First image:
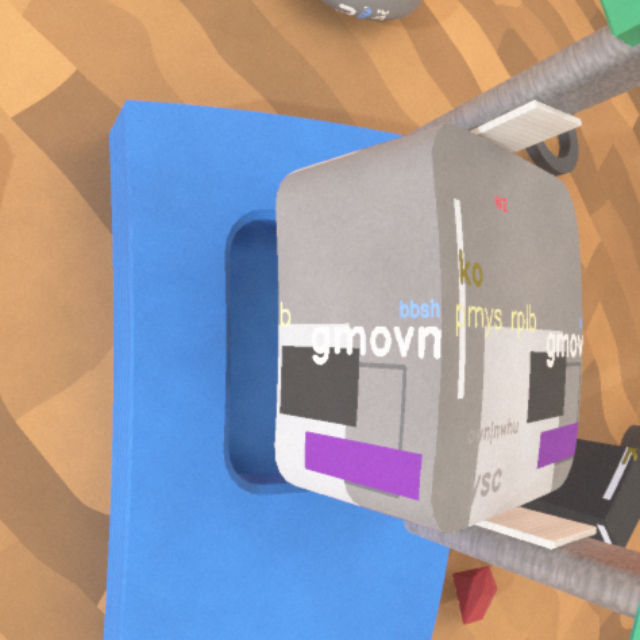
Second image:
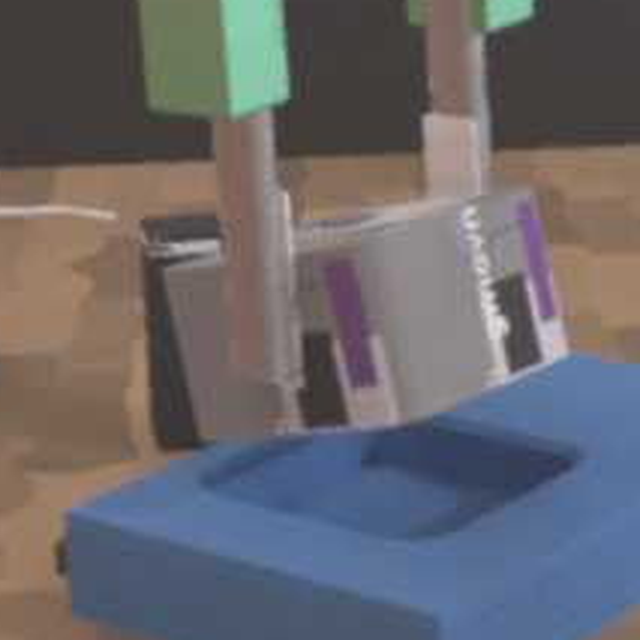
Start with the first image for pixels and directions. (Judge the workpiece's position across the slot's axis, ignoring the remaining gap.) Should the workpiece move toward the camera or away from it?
away

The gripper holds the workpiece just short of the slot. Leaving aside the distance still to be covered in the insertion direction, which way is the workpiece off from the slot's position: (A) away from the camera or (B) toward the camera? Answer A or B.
B

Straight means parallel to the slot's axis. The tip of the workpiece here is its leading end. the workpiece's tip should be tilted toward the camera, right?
no

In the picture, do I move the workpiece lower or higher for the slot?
Move it lower in the picture.
